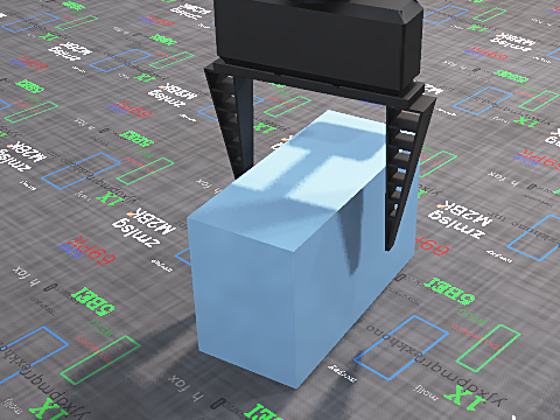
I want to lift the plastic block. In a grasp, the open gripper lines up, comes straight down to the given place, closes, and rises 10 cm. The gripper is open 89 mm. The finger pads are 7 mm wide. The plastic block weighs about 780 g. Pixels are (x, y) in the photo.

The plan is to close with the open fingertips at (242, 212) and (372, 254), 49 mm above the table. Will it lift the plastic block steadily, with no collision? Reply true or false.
true
